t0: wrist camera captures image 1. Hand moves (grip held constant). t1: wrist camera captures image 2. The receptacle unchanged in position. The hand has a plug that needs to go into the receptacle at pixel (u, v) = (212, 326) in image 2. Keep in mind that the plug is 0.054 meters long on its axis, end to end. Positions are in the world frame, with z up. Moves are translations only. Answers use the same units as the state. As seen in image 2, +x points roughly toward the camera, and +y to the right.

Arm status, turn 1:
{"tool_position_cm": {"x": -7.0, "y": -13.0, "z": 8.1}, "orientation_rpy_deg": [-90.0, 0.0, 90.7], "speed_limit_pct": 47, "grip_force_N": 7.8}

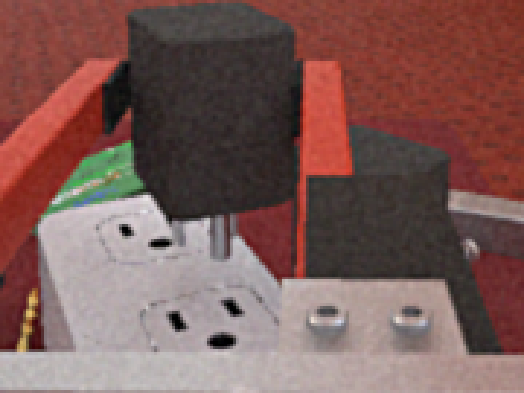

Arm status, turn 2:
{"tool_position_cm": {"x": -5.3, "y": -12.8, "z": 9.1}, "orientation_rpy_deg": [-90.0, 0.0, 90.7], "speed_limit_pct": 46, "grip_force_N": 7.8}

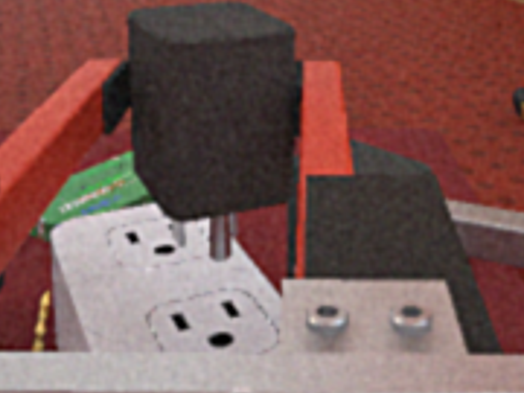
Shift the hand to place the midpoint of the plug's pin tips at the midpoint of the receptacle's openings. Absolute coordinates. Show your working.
Now at {"x": -5.3, "y": -12.8, "z": 9.1}
Move by {"x": 0.0, "y": 0.0, "z": -2.0}
x: -5.3 + 0.0 = -5.3
y: -12.8 + 0.0 = -12.8
z: 9.1 - 2.0 = 7.1
Final answer: {"x": -5.3, "y": -12.8, "z": 7.1}
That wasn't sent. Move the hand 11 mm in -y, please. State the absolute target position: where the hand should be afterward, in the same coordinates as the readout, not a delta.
{"x": -5.3, "y": -13.9, "z": 9.1}
